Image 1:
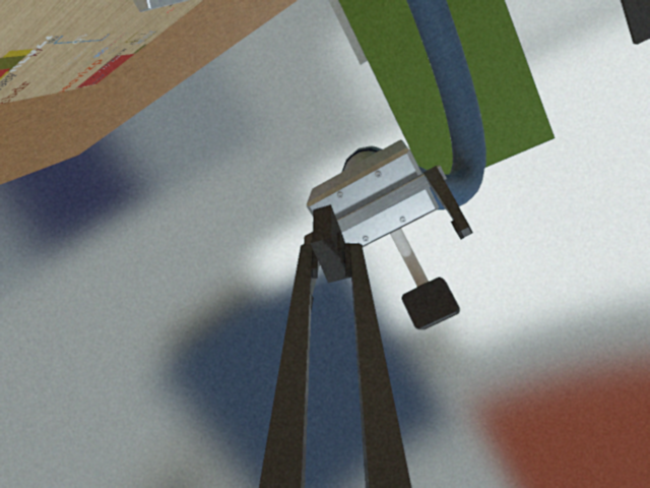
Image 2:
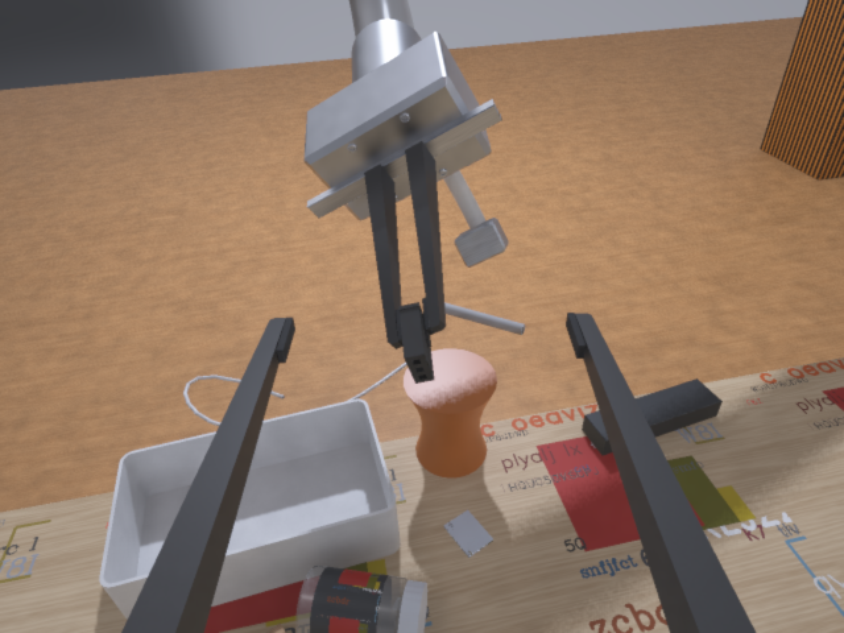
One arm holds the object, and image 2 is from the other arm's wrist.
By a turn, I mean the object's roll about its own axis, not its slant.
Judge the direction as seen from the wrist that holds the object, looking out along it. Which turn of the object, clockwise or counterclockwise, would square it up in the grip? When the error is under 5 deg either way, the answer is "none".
clockwise

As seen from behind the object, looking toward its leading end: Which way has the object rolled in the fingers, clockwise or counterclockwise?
counterclockwise

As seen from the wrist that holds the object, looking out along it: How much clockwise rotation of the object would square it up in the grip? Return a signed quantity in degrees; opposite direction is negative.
+17.5

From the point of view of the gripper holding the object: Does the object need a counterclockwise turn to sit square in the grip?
no

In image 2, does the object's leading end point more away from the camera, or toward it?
toward
